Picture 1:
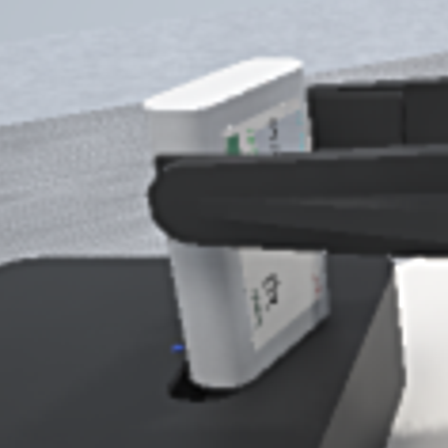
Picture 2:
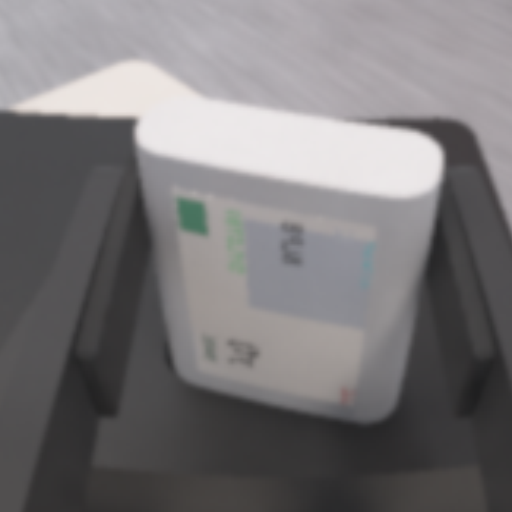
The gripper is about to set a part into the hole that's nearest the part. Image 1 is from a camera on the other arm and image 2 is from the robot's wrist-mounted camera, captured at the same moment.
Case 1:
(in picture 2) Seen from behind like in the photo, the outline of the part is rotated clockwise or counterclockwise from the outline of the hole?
clockwise
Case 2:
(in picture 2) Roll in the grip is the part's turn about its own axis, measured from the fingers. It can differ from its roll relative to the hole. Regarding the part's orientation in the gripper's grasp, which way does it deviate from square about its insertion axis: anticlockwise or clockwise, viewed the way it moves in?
Clockwise
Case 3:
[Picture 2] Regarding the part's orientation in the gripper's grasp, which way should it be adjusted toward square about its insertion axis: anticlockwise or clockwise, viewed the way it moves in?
Anticlockwise
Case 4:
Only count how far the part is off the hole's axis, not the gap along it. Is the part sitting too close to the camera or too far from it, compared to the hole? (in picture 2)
Too close
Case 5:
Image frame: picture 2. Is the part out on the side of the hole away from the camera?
No
